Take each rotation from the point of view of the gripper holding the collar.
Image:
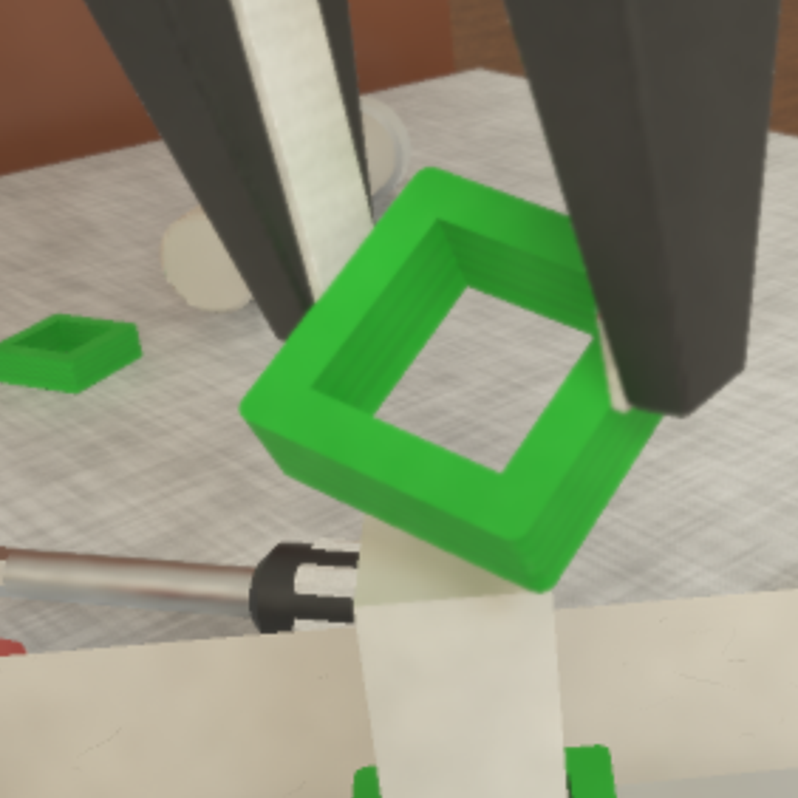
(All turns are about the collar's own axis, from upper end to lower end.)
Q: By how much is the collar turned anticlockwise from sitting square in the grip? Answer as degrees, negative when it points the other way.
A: -4
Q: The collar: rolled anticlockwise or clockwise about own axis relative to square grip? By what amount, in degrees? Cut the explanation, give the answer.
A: clockwise, 4°
